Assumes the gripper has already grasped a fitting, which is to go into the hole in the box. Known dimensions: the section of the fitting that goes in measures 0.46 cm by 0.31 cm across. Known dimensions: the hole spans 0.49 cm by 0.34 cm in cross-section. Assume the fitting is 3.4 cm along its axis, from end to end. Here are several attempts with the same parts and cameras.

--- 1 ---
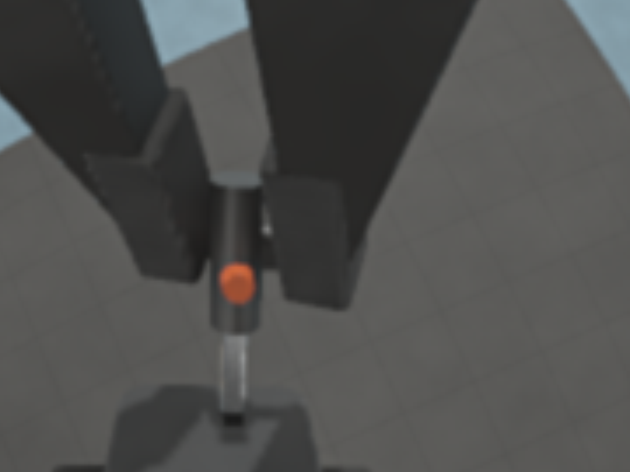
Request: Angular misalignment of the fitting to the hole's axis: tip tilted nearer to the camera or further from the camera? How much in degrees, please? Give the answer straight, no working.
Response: Further, 1°
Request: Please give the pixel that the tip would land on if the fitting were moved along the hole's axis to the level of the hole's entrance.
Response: [232, 417]
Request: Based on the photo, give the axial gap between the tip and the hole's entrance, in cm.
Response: 0.2 cm

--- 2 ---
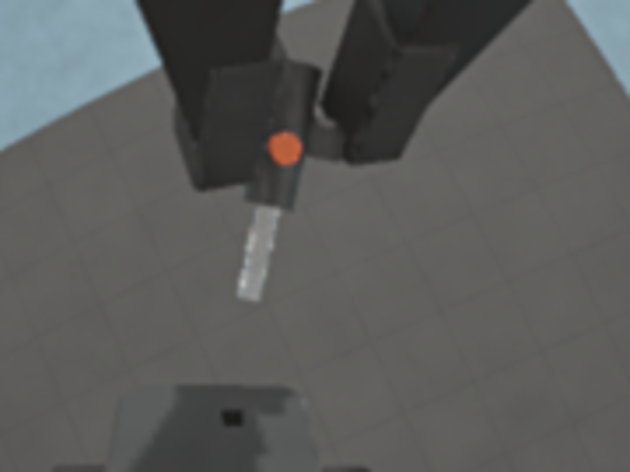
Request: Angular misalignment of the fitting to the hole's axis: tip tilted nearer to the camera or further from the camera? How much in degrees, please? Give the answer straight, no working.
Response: Nearer, 11°
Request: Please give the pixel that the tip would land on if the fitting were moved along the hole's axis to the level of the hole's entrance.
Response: [244, 406]
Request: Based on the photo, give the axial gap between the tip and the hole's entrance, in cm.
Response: 1.8 cm

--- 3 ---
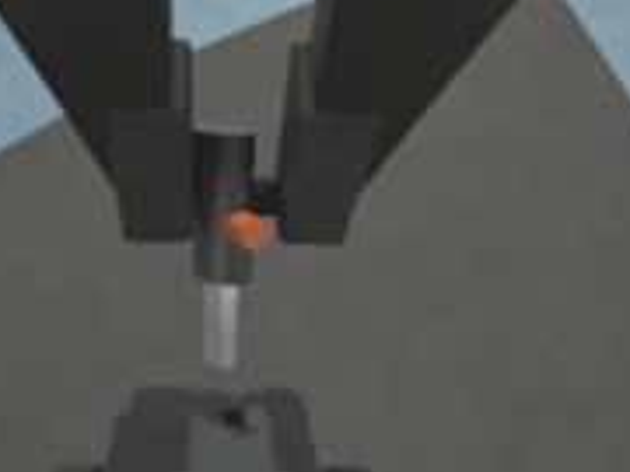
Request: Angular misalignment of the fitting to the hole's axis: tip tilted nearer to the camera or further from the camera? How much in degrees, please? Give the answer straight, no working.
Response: 0°
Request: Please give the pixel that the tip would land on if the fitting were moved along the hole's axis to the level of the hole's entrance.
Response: [218, 414]
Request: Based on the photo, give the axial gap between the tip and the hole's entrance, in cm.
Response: 0.9 cm

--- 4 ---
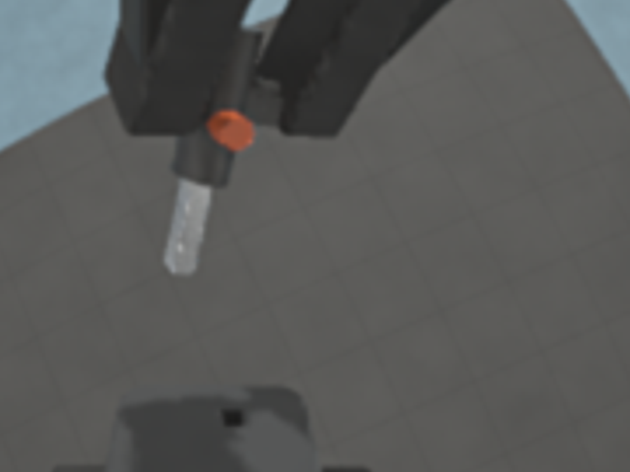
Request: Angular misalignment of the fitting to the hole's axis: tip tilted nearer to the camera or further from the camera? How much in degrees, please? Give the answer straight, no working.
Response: Further, 4°
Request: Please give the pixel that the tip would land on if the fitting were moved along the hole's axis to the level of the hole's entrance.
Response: [180, 416]
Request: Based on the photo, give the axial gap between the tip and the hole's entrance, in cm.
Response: 2.4 cm

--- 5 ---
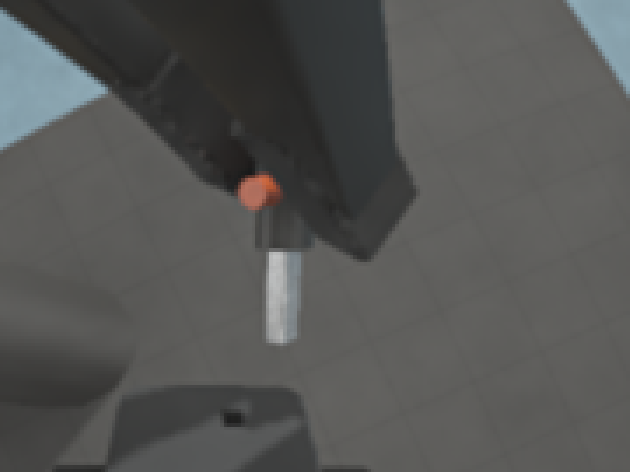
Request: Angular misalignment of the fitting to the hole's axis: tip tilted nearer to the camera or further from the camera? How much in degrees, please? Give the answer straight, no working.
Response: Nearer, 5°
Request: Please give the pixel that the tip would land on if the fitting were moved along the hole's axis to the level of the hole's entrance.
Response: [276, 416]
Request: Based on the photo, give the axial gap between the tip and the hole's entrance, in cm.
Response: 1.3 cm

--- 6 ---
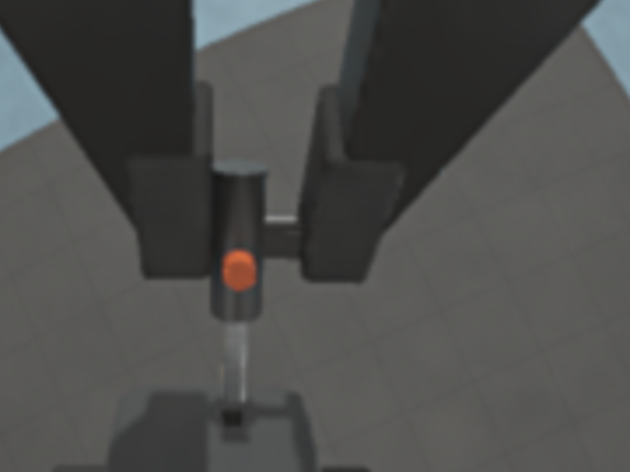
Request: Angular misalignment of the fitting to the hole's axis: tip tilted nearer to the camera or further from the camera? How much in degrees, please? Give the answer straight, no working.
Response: 0°
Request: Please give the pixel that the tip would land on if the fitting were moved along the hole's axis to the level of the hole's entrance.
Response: [232, 417]
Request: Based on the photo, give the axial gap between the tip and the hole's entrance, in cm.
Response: 0.4 cm

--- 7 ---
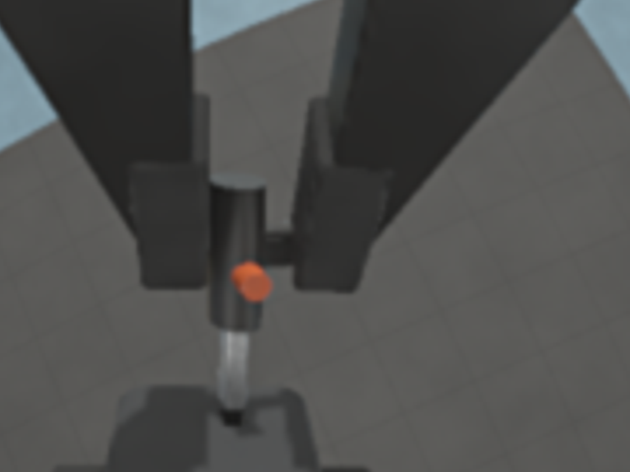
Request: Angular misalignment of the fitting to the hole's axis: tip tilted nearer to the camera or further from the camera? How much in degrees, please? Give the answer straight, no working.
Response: Further, 1°
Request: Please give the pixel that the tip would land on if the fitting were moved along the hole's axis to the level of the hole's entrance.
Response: [232, 410]
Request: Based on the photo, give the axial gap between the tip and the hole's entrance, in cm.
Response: 0.1 cm

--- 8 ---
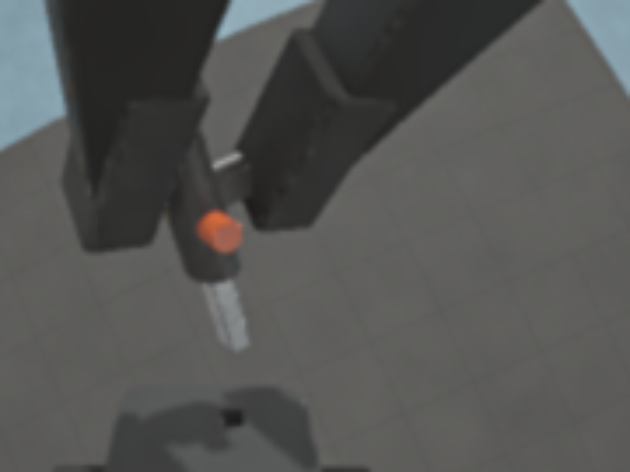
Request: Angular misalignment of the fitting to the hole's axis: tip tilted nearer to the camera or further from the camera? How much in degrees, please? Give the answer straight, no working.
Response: Further, 15°
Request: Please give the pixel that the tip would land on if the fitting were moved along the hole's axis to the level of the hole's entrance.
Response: [233, 411]
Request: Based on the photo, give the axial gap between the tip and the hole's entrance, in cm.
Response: 1.2 cm
